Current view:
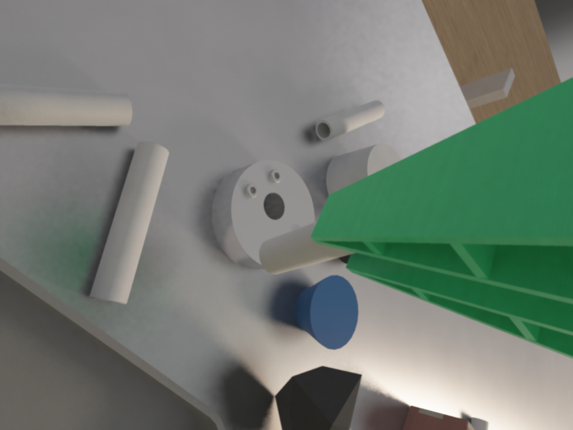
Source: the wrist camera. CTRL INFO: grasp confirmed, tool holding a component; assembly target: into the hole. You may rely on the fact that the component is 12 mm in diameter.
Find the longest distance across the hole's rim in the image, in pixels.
28 px
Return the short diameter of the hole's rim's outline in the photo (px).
21 px
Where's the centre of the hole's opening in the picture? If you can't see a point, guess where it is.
(274, 206)
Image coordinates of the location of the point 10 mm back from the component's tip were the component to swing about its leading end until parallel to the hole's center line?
(293, 255)
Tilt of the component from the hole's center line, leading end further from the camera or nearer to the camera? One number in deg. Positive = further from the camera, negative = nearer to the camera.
-2.5
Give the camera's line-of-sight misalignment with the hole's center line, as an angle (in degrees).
41.2°
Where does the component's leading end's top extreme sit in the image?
(268, 239)
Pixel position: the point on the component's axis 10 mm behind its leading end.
(293, 250)
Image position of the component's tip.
(273, 256)
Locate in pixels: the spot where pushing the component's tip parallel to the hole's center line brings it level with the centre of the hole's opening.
(222, 259)
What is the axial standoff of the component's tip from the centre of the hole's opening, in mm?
31.0 mm
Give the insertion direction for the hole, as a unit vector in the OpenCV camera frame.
[-0.67, 0.11, 0.73]
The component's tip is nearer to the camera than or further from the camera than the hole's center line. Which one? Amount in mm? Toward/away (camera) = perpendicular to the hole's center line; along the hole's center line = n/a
Nearer, 30.8 mm
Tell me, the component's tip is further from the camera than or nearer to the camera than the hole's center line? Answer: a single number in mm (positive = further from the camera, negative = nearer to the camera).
-30.8
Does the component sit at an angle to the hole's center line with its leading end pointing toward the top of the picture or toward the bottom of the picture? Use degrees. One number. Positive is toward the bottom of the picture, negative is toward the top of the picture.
9.5
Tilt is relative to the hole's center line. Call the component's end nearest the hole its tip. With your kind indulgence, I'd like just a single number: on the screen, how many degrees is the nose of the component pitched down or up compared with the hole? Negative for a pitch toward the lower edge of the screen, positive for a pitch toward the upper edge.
-9.5°
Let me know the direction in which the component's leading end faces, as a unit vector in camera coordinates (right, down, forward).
[-0.67, 0.28, 0.69]
